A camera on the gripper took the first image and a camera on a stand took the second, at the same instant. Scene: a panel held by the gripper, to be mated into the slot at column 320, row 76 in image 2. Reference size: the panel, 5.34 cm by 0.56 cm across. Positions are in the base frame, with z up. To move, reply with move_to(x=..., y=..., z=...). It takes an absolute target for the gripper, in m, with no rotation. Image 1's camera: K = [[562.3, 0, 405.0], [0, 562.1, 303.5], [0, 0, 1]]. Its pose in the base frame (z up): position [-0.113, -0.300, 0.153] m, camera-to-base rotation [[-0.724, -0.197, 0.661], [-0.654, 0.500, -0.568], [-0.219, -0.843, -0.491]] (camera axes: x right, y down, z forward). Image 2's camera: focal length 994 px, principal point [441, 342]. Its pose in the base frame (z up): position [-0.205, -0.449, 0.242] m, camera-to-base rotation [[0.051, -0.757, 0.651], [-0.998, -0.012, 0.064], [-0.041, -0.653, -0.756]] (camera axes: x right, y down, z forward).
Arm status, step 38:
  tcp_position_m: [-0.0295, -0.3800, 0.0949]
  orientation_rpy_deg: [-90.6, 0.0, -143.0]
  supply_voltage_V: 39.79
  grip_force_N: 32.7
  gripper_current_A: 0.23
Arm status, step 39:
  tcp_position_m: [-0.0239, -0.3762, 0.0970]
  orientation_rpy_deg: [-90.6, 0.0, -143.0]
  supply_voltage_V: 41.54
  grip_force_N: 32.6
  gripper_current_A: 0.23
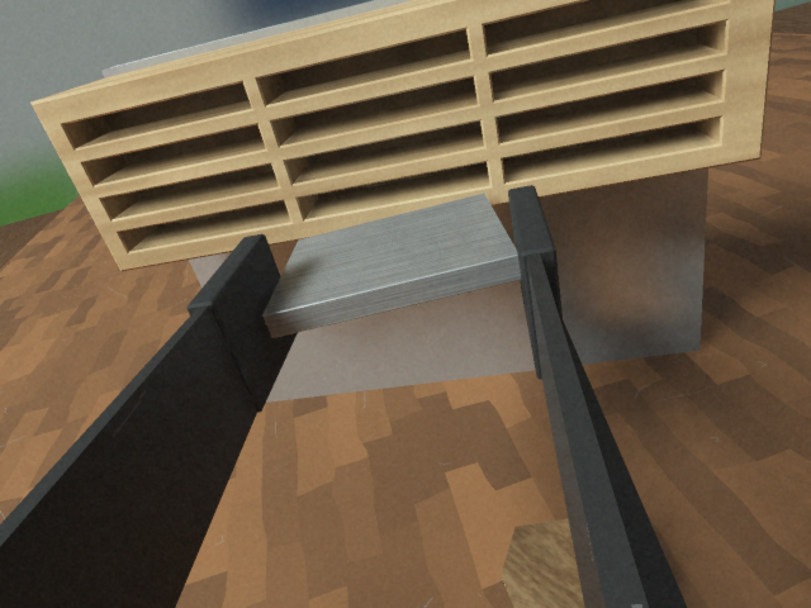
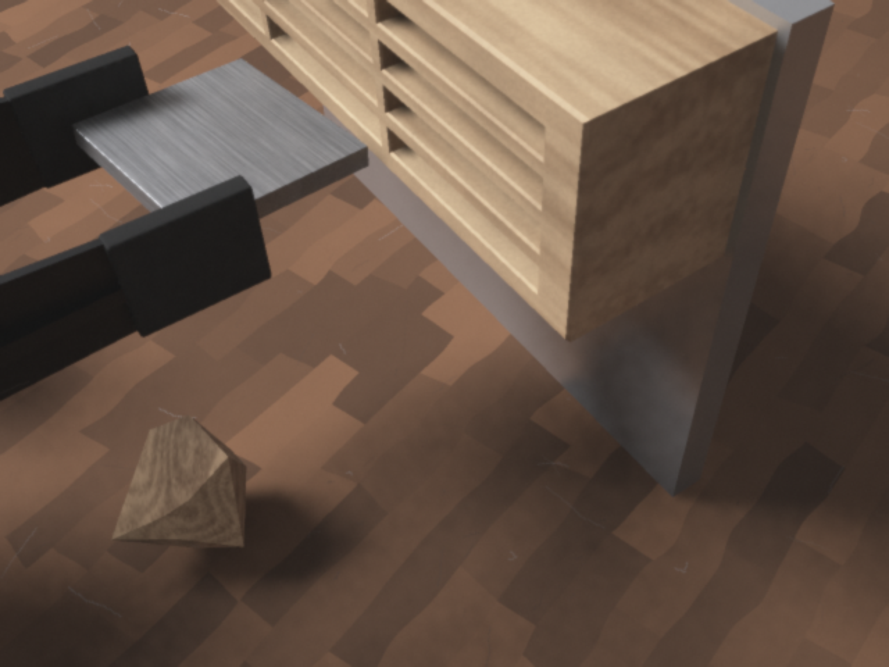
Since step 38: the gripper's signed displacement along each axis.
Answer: [0.0056, 0.0038, 0.0021]
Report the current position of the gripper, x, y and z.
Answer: [-0.0239, -0.3762, 0.0970]
